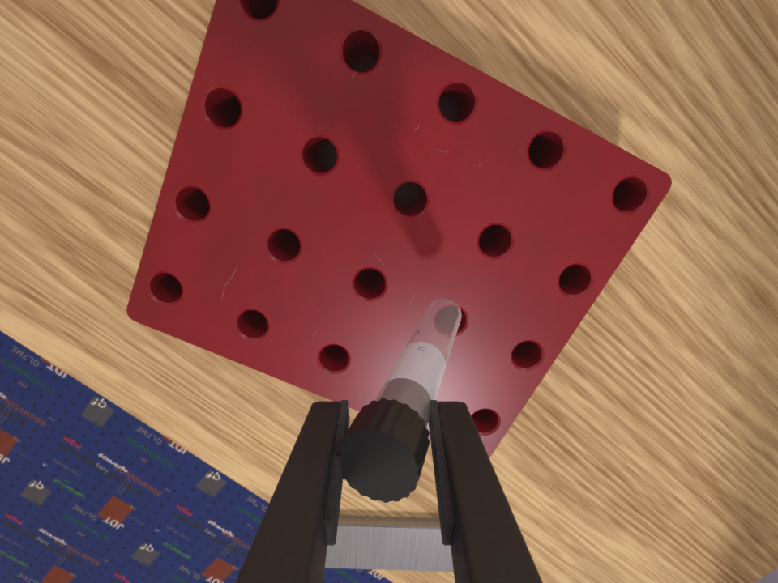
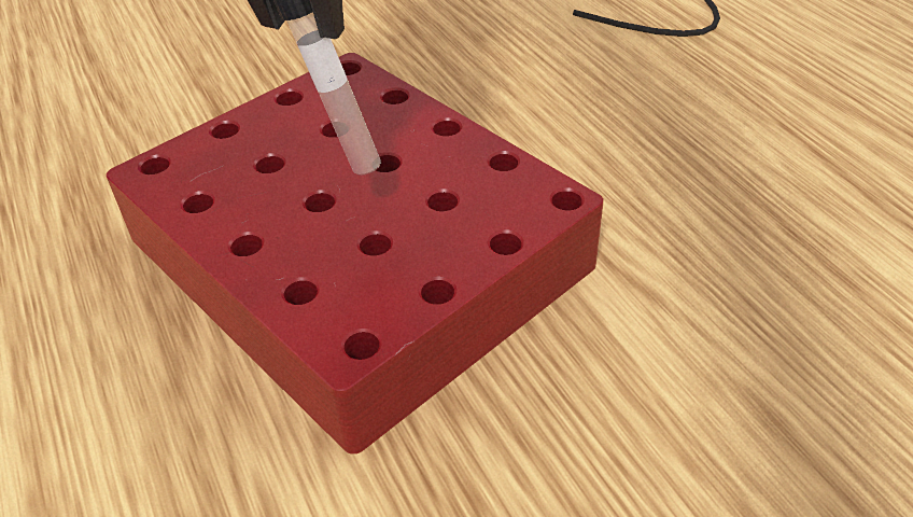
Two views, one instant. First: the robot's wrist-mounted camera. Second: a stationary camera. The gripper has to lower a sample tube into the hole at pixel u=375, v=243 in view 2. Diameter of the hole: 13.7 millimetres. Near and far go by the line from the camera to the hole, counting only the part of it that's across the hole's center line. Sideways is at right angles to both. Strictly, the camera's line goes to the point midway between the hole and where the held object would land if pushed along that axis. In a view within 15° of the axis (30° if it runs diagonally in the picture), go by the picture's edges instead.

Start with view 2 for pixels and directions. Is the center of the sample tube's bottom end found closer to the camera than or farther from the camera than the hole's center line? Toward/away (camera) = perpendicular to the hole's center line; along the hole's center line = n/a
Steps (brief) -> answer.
View 2: tip at [367, 167], hole at [375, 243]
View 1: tip at [444, 313], hole at [450, 321]
Let g be the gap along the axis, d the offset away from view 2's camera, and s the offset to the right in view 2
s ≈ 1.1 mm
In view 2 it looks 32.0 mm out along the axis: 0.73 g + 0.68 d = 32.0
In view 1 it looks -3.5 mm out along the axis: 0.4 g - 0.91 d - 0.13 s = -3.5
Solving: g = 28.7 mm, d = 16.3 mm
Final answer: Farther

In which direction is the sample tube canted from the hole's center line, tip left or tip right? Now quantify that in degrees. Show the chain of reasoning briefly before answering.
Tip at [367, 167]
50 mm back along its center line: [322, 61]
If it were straight, that would be at [353, 63]
The difference has a component of 31.0 px left
At about 2.63 px/mm, that's 31.0 / 2.63 = 11.8 mm
Its tail end leans asin(11.8 / 50) = 14° that way, so its tip points right
Final answer: 14° right

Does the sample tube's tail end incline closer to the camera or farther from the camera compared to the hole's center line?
Farther
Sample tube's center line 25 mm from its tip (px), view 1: [432, 340]
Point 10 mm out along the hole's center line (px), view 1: [454, 330]
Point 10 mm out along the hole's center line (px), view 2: [372, 225]
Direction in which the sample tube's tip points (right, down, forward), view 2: [0.29, 0.75, 0.59]
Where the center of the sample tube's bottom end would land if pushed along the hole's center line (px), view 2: [374, 217]
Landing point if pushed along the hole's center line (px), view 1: [435, 289]
